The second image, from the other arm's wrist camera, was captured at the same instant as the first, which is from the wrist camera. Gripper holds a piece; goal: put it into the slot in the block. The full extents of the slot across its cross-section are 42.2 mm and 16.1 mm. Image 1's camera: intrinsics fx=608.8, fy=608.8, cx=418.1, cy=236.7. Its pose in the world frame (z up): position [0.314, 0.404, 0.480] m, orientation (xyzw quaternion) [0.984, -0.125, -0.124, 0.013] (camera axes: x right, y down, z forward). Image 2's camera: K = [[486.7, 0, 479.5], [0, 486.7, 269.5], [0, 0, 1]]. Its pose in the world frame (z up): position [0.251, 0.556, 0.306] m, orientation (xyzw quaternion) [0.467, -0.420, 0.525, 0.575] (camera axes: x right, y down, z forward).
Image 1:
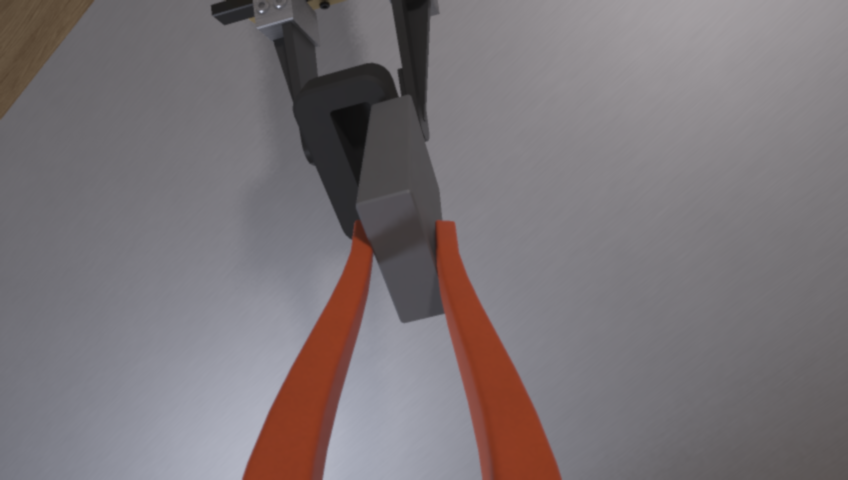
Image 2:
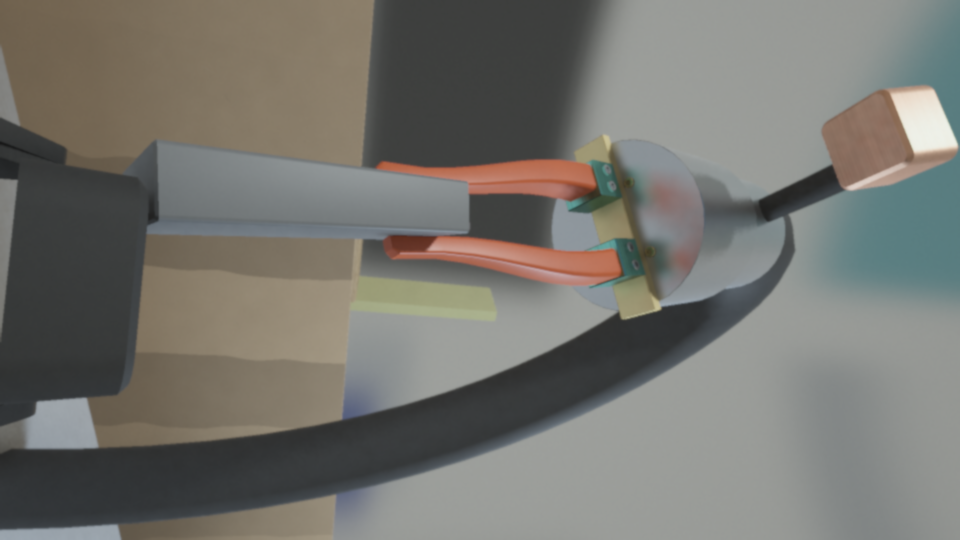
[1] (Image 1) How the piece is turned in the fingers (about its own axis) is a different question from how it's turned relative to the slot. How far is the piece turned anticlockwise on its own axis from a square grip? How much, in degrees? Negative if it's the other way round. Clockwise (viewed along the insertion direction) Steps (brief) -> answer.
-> Across its tip, its midline runs from (389, 154) to (424, 144)
Square in the fingers, that would run from (388, 149) to (425, 150)
So it's rolled about 17° anticlockwise
So: 17

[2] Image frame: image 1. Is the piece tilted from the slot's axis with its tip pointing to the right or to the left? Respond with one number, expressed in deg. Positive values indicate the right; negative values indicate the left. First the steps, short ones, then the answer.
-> Tip at (406, 149)
50 mm back along its center line: (406, 213)
If it were straight, that would be at (391, 217)
The difference has a component of 12.9 px to the right
At about 3.22 px/mm, that's 12.9 / 3.22 = 4.0 mm
Its back end leans asin(4.0 / 50) = 5° that way, so its tip points to the left
So: -5

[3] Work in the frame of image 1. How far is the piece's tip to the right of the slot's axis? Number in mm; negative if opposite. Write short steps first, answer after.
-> Tip at (406, 149), slot at (367, 156)
Gap along the axis ≈ 1.8 mm
Pushed straight in, it lands at (407, 147)
Its miss has a component of 35.9 px to the right
Scale that way ≈ 2.61 px/mm
Offset = 35.9 / 2.61 = 13.8 mm
So: 13.8

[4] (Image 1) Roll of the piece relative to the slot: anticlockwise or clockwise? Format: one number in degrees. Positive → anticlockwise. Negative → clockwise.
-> -1

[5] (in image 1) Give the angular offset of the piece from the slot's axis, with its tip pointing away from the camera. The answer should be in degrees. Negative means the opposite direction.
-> 3

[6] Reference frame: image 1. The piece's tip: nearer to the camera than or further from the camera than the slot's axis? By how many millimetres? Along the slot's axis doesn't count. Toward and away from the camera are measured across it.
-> 8.4 mm nearer
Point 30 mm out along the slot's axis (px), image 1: (354, 193)
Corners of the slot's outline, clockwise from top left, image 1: (328, 111), (368, 100), (403, 198), (365, 206)
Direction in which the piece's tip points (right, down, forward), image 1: [-0.01, -0.52, 0.86]
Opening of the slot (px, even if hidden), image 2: (118, 267)
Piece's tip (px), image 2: (136, 192)
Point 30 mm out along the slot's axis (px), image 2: (266, 276)
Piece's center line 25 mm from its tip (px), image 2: (258, 201)
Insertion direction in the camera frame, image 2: [-0.73, -0.08, -0.68]
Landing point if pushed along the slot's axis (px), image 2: (125, 191)
